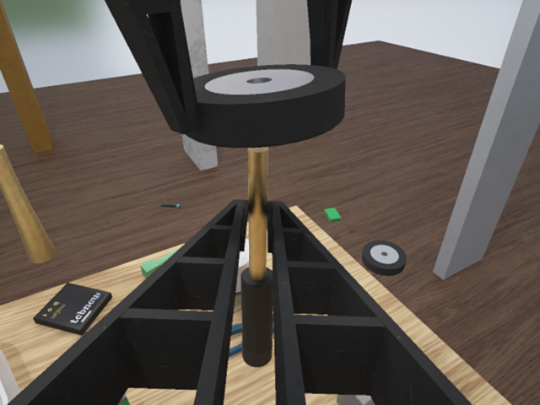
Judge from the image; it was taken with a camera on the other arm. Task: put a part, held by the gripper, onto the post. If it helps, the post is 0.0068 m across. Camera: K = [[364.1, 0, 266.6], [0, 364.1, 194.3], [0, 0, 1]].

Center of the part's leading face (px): (262, 118)
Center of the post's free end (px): (258, 148)
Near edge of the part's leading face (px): (263, 148)
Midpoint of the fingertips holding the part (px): (264, 103)
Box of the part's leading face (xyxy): [182, 97, 344, 149]
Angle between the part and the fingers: 0°
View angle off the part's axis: 73°
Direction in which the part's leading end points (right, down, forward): [0.08, 0.87, 0.48]
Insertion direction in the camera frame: [-0.02, 0.88, 0.47]
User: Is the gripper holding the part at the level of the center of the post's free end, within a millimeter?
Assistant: No
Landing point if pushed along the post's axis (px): (262, 158)
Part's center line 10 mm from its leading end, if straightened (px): (262, 83)
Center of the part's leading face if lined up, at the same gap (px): (258, 110)
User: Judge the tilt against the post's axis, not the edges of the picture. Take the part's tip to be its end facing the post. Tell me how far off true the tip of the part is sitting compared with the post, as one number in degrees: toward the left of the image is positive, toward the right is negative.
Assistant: -5°
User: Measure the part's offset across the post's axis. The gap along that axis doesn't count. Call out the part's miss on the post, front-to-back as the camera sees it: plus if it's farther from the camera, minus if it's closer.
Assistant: -8.6 mm
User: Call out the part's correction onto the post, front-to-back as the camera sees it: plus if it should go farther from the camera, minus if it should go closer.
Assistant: +8.6 mm
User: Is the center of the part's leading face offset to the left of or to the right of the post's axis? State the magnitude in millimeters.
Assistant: 1.3 mm right
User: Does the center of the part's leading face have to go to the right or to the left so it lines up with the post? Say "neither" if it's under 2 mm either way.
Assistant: neither
